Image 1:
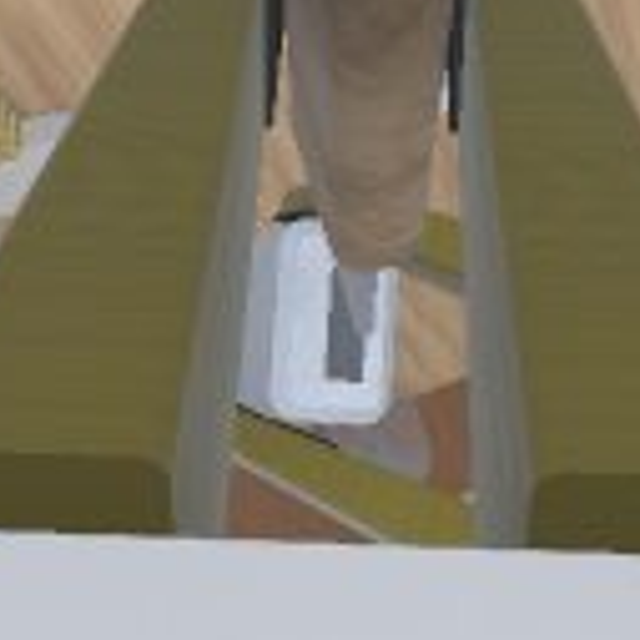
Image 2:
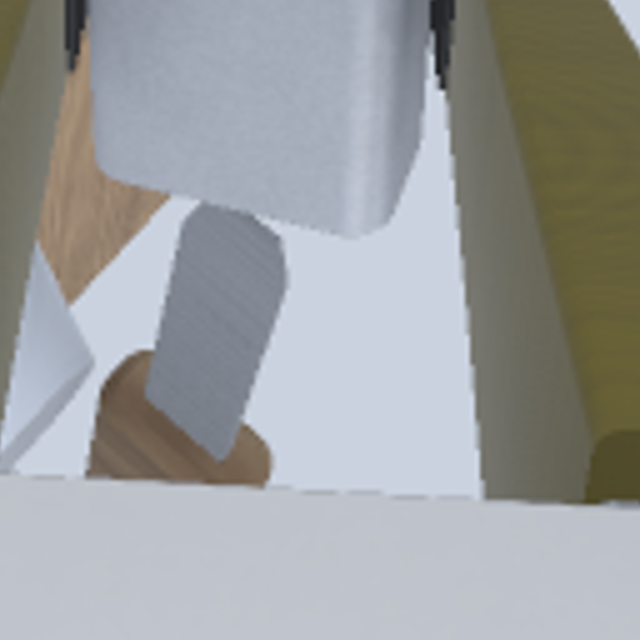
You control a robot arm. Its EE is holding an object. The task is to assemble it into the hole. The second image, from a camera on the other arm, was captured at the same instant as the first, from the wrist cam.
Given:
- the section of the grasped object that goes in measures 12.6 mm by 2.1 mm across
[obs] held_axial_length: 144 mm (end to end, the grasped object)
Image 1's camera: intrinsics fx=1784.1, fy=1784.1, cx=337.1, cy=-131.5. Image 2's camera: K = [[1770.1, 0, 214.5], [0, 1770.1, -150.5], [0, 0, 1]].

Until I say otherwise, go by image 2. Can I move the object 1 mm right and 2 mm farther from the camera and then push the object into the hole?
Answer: Not yet. That move goes the wrong way. Swing the object's tail end 7 degrees right and 19 degrees closer to the camera, pivoting on its tip. Roll it 19 degrees clockwise, as seen from its tail end. Shift the object 1 mm right and 2 mm closer to the camera. Then slide it straight in.
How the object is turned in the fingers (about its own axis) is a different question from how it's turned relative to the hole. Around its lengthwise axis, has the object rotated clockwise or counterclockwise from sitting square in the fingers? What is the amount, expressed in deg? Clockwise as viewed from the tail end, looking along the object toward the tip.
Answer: 19 degrees counterclockwise
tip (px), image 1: (353, 310)
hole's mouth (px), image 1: (347, 324)
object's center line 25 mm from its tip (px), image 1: (354, 258)
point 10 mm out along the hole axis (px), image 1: (365, 323)
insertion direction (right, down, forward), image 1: [-0.26, 0.26, 0.93]
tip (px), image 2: (245, 215)
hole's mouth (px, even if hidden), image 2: (259, 172)
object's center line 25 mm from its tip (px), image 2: (215, 320)
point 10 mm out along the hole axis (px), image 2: (258, 247)
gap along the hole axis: 7 mm
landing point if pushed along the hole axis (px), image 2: (246, 159)
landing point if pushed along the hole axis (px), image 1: (340, 311)
